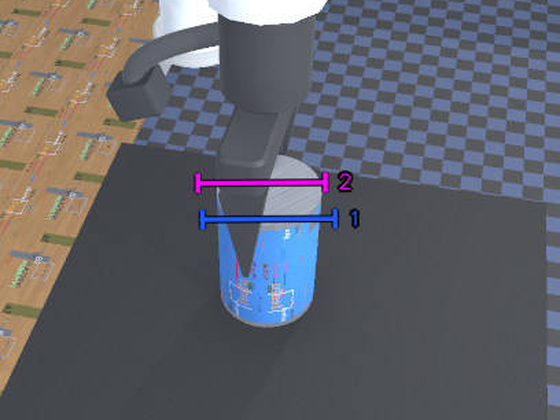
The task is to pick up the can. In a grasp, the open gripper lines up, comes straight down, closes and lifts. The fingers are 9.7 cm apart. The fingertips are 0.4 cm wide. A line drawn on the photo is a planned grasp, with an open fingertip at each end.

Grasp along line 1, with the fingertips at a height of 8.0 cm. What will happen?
It's held firmly, and lifts cleanly.
